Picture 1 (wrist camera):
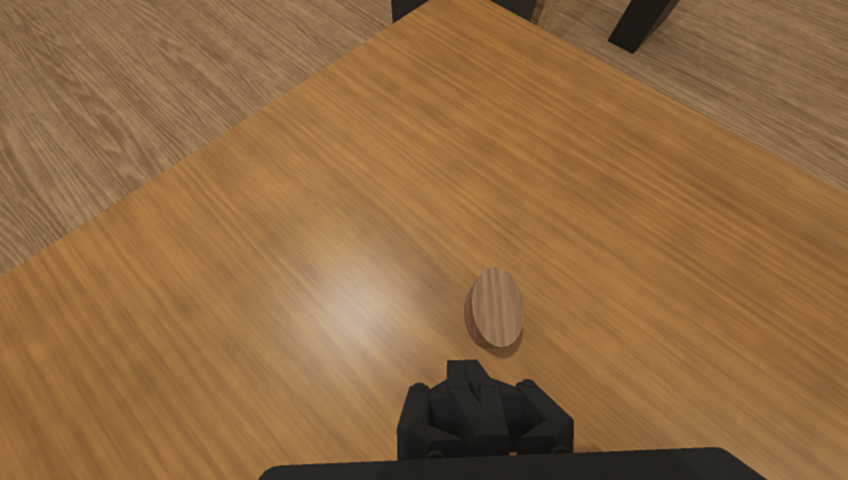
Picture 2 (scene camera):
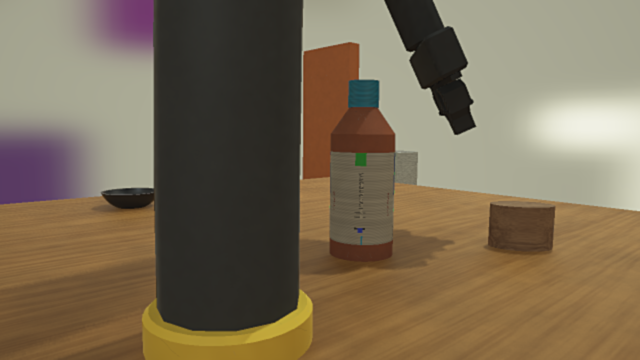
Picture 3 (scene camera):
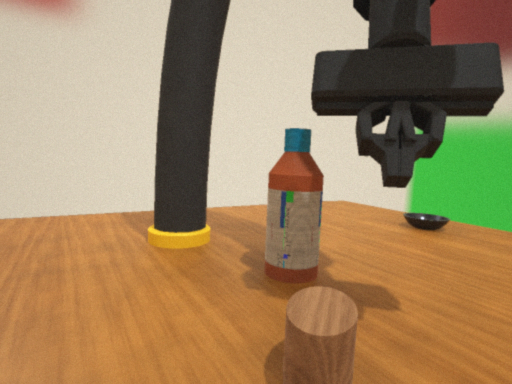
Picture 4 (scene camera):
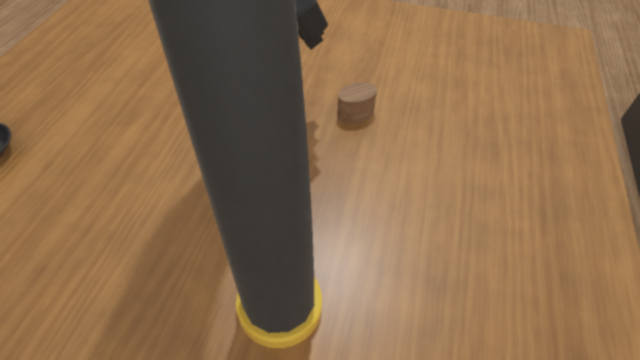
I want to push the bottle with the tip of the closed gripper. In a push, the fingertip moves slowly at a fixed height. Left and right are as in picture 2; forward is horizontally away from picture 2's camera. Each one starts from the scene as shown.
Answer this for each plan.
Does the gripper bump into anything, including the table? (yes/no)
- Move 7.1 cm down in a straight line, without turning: no
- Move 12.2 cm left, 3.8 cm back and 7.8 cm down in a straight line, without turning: yes
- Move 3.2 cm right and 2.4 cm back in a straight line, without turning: no
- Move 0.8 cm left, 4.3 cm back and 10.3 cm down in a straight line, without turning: no
